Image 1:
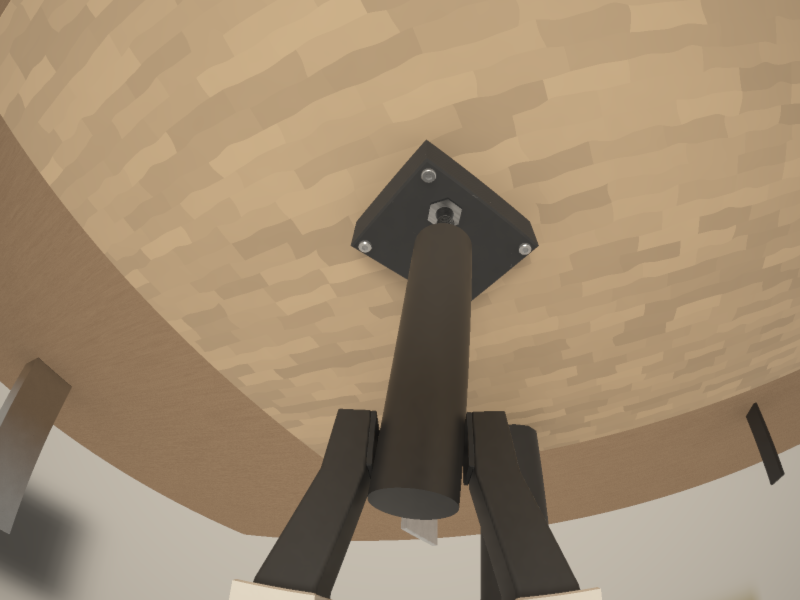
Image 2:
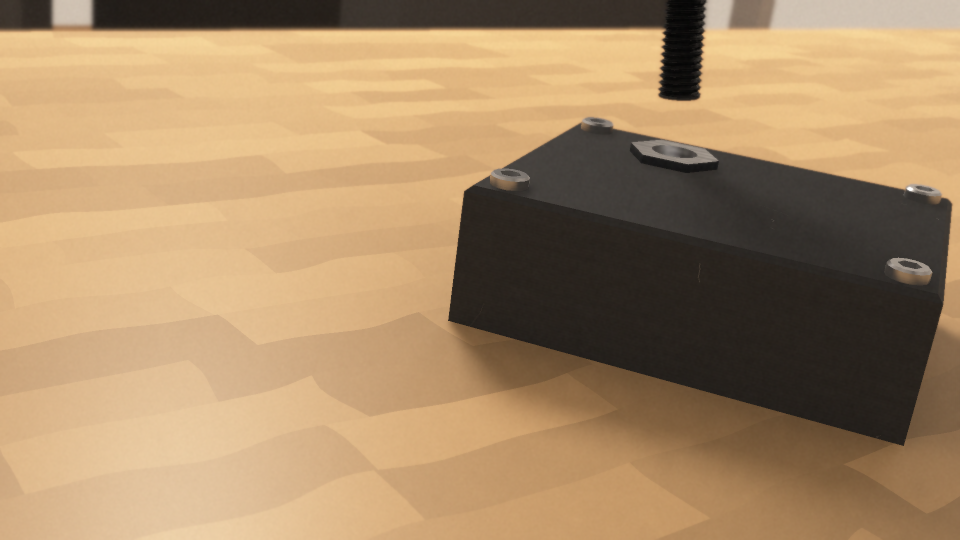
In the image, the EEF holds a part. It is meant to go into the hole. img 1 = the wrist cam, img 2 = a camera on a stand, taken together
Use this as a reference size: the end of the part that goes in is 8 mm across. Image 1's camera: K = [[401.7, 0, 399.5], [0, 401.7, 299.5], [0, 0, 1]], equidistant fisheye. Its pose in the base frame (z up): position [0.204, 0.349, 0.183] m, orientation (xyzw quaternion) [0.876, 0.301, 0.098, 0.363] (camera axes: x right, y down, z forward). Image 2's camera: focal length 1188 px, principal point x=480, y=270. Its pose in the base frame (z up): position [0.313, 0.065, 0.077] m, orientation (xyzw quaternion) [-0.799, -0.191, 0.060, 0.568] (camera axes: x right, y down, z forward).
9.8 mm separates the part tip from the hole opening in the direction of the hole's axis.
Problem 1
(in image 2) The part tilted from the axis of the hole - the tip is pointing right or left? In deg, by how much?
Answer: Right, 6°
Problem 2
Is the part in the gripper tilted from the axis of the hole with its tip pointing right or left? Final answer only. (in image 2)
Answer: Right
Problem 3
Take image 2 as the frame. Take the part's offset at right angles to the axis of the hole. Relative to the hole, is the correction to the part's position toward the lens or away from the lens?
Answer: Toward the lens
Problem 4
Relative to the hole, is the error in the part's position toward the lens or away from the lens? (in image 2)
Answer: Away from the lens
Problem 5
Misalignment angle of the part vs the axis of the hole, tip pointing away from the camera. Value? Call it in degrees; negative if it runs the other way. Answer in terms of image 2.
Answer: -1
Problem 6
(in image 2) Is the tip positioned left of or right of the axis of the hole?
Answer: Left
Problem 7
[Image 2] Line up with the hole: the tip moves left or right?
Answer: Right
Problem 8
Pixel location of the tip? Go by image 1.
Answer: x=445, y=222
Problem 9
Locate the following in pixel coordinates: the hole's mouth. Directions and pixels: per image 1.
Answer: x=444, y=214
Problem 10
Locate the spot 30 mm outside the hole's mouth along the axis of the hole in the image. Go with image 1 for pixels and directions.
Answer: x=447, y=254
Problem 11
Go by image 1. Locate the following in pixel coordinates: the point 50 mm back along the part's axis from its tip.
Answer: x=438, y=296
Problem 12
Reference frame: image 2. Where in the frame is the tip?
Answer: x=679, y=97
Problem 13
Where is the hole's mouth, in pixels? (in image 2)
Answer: x=674, y=151
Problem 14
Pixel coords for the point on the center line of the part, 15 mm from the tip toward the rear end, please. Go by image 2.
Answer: x=685, y=14
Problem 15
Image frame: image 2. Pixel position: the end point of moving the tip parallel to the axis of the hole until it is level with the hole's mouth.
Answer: x=669, y=148
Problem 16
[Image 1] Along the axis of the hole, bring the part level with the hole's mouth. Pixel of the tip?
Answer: x=444, y=211
